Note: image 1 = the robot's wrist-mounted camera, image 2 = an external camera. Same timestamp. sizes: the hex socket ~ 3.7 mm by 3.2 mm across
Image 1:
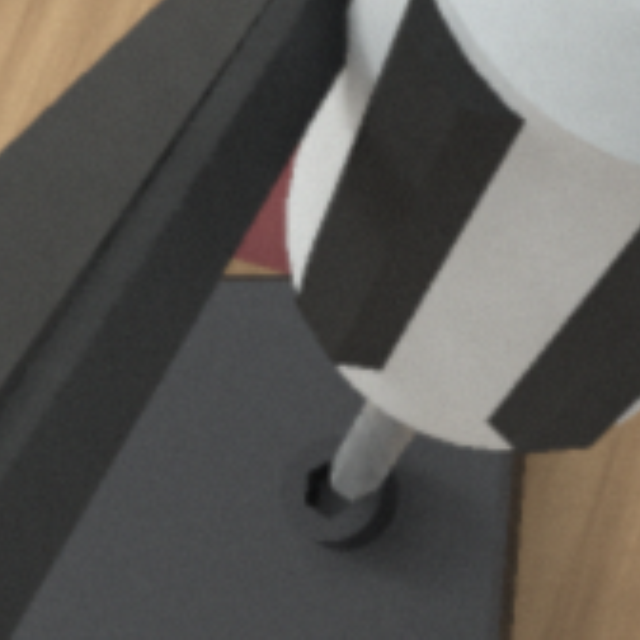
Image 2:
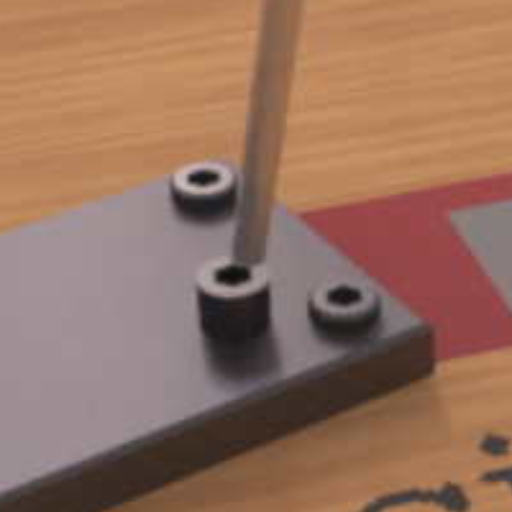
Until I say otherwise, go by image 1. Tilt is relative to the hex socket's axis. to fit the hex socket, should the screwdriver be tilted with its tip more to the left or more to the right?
right
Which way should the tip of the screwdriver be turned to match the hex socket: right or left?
Right
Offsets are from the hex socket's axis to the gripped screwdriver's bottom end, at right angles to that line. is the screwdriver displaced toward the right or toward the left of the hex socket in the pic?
toward the right
